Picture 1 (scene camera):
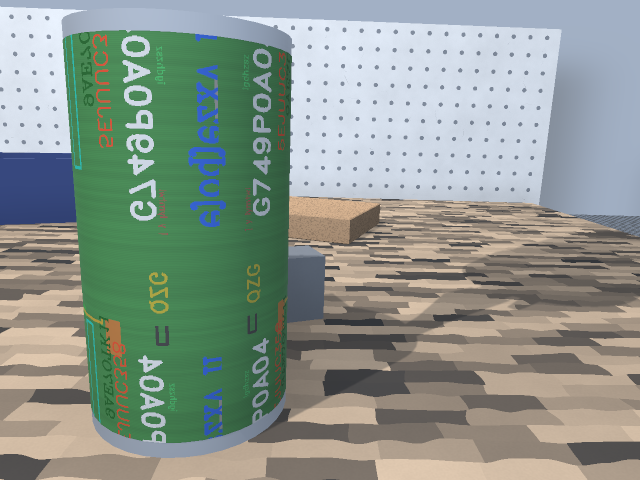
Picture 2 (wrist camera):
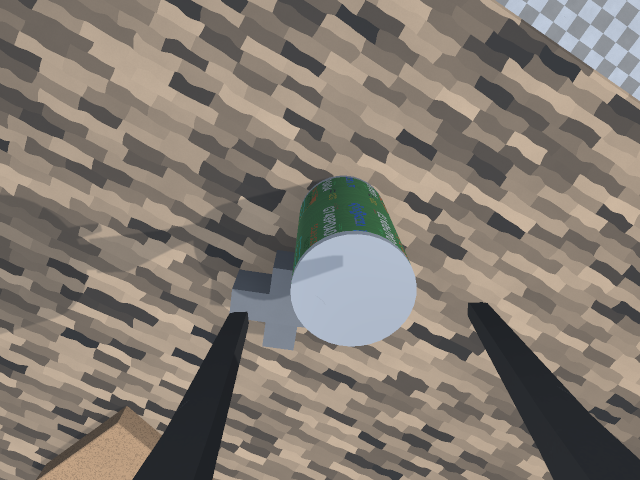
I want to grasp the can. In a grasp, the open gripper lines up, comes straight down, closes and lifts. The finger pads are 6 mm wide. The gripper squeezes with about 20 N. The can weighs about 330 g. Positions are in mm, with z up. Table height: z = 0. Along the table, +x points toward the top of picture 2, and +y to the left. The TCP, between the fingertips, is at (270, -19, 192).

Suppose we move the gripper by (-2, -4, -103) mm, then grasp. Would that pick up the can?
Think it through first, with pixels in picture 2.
Open fingertips: (281, 225) and (420, 219)
Their height above the table: 89 mm
Way in: clear.
The fingers overlap it by 33 mm from their tips.
They meet a corner or a slope.
That's too steep for friction to hold.
Answer: No
